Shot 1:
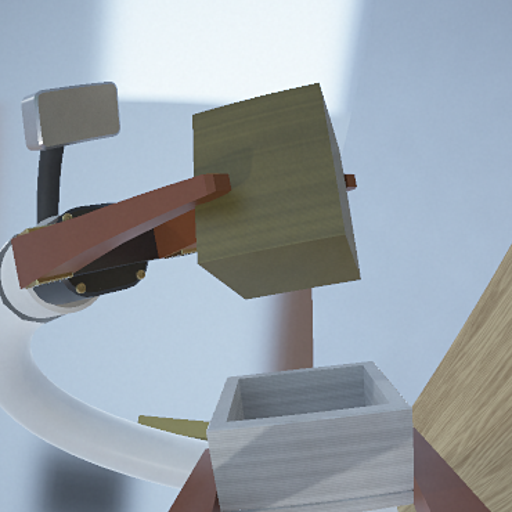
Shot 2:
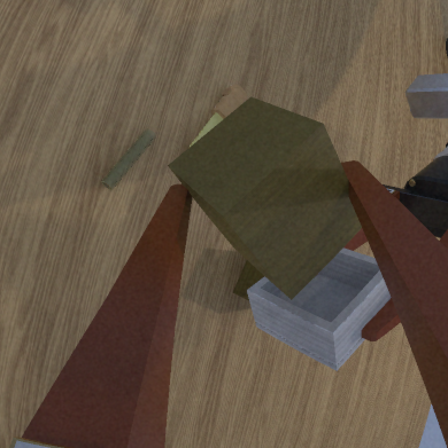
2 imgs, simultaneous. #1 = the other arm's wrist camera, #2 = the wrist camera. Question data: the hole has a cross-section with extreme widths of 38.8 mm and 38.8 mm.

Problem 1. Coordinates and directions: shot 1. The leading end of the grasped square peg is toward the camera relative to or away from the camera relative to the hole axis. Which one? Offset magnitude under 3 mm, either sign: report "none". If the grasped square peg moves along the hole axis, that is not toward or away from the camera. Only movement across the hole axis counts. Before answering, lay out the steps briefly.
Shot 1: leading end at (287, 271), hole at (304, 389)
Shot 2: leading end at (296, 237), hole at (321, 278)
Let g be the gap along the axis, d the offset away from shot 1's camera, and s the offset to the right in shot 1
s ≈ -1.1 mm
In shot 1 it looks 33.6 mm out along the axis: 0.96 g + 0.29 d = 33.6
In shot 2 it looks 17.2 mm out along the axis: 0.75 g - 0.48 d + 0.45 s = 17.2
Solving: g = 31.3 mm, d = 12.1 mm
Answer: away

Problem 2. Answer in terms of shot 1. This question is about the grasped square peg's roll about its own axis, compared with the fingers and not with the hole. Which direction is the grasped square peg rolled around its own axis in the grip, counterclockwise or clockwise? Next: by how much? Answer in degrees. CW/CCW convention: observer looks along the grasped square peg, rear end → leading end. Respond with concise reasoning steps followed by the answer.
Across its leading end, its midline runs from (224, 284) to (354, 260)
Square in the fingers, that would run from (245, 291) to (338, 249)
So it's rolled about 33° counterclockwise
Answer: counterclockwise, 33°

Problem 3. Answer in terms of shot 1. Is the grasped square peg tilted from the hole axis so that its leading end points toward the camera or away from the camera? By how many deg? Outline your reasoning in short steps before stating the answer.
If it were straight, the grasped square peg would be seen about 87° from end-on
It's seen about 109° from end-on
Its rear end leans 109 - 87 = 22° away from the camera, so its leading end points toward the camera
Answer: toward, 22°

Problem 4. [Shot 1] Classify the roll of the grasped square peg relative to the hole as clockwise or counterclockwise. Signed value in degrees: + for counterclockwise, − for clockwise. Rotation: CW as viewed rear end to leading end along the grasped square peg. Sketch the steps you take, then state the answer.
Across its leading end, its midline runs from (224, 284) to (354, 260)
Matched to the hole, that would run from (220, 279) to (354, 265)
So it's rolled about 13° clockwise
Answer: -13

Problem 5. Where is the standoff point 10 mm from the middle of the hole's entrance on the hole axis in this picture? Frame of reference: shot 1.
(300, 353)

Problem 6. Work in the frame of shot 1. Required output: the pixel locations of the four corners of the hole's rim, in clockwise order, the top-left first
(238, 378), (362, 365), (390, 403), (226, 422)

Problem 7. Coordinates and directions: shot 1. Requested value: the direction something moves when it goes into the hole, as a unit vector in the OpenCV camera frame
[0.10, 0.97, 0.22]

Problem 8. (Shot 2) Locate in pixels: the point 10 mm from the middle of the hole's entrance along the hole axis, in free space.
(319, 261)

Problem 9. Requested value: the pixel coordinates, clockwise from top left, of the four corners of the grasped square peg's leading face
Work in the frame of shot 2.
(233, 247), (300, 185), (366, 222), (291, 299)

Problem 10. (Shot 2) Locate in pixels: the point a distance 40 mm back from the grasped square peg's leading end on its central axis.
(251, 166)

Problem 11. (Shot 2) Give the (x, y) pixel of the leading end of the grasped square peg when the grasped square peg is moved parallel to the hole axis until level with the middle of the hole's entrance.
(305, 295)

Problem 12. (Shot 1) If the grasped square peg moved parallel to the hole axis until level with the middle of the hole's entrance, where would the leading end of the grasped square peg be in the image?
(298, 378)

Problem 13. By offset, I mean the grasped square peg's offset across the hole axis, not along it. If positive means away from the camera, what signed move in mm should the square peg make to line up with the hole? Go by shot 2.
+9.5 mm

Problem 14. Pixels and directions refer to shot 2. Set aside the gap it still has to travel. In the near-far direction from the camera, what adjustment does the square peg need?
Move it farther from the camera.
